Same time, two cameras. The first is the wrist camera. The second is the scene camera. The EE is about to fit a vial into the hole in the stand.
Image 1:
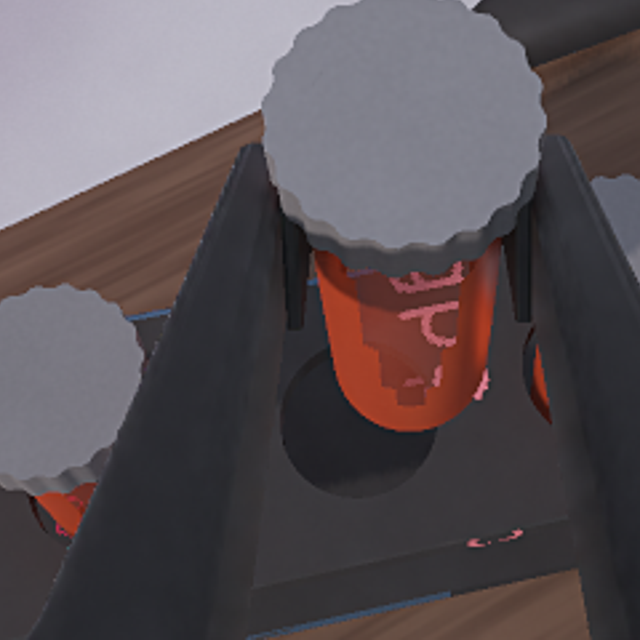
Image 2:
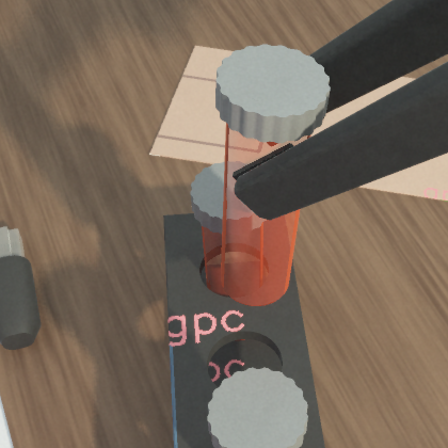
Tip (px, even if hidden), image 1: (410, 355)
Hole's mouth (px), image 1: (358, 416)
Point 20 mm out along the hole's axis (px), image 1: (350, 367)
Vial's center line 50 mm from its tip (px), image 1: (406, 194)
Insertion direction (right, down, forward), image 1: [0.01, 0.56, 0.83]
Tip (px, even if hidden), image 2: (254, 280)
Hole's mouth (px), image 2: (244, 362)
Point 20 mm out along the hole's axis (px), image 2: (244, 325)
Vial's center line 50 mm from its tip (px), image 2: (267, 141)
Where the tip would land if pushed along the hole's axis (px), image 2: (254, 340)
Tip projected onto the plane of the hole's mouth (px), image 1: (415, 432)
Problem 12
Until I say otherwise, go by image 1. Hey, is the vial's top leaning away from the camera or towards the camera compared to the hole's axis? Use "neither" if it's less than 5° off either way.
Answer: neither
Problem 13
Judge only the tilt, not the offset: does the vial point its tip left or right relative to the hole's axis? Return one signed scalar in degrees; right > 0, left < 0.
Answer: 0
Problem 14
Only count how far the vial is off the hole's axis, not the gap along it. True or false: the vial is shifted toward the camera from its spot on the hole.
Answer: True
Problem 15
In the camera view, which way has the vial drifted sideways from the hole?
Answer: To the right
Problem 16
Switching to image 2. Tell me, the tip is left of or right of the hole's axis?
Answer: Right
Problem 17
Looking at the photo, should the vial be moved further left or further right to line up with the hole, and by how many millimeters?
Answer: Further left, 3 mm
